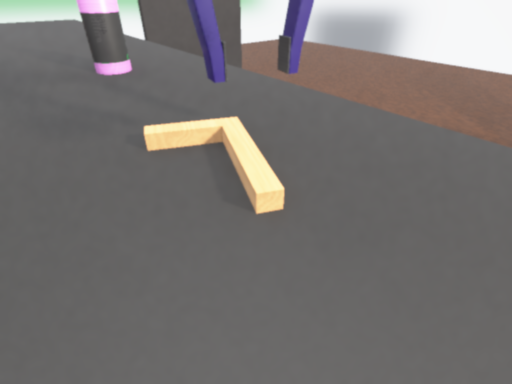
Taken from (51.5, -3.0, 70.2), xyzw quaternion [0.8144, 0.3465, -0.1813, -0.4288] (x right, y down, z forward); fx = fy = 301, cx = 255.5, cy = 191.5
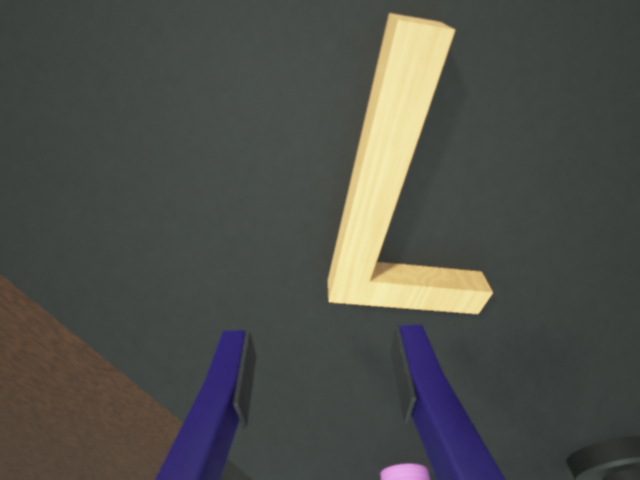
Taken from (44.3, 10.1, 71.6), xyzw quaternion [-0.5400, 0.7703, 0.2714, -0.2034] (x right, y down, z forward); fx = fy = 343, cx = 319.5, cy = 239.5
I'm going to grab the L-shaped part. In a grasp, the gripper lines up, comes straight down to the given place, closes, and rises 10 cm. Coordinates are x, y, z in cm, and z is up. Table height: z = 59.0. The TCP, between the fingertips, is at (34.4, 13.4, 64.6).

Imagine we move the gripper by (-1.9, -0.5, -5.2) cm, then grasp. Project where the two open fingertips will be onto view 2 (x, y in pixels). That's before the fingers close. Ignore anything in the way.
(293, 271) and (391, 268)

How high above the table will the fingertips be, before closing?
0.4 cm

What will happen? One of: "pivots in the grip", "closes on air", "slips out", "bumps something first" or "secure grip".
bumps something first

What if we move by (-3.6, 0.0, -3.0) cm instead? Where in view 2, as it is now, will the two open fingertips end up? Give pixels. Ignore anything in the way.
(295, 329) and (396, 326)

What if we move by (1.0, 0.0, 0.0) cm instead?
(240, 327) and (386, 323)

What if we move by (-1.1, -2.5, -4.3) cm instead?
(325, 263) and (433, 259)

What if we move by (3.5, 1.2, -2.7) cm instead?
(189, 232) and (325, 228)
